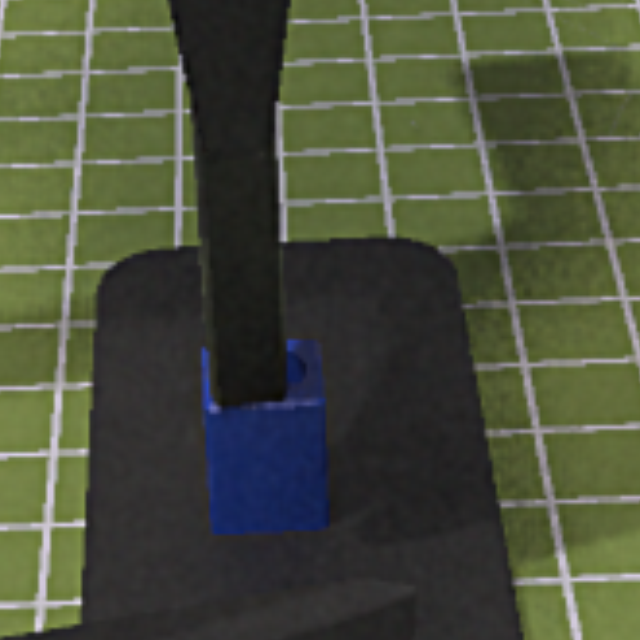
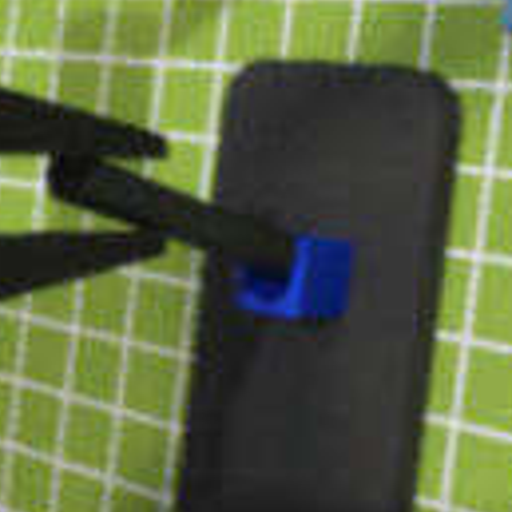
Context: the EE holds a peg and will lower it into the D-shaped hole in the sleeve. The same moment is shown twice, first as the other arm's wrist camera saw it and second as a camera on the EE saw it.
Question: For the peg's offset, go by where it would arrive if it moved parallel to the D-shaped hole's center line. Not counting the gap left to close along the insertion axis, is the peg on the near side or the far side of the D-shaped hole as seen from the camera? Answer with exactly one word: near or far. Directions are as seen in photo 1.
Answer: near

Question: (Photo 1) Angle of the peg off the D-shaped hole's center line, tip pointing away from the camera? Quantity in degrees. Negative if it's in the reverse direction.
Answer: 10
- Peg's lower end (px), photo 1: (248, 387)
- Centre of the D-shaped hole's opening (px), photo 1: (262, 371)
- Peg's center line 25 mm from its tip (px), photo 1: (236, 169)
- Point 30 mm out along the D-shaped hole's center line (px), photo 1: (247, 73)
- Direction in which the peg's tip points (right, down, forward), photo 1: [0.04, 0.80, 0.60]
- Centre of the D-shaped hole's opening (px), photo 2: (267, 274)
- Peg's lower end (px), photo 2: (276, 250)
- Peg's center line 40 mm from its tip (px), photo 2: (103, 185)
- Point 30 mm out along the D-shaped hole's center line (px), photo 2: (136, 275)
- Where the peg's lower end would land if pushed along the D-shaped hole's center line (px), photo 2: (278, 250)
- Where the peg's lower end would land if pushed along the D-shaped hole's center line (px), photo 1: (248, 393)

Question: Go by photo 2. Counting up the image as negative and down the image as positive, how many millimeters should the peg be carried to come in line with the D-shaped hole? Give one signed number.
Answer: +3.3 mm

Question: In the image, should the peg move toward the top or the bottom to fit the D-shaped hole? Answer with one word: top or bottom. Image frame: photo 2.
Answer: bottom
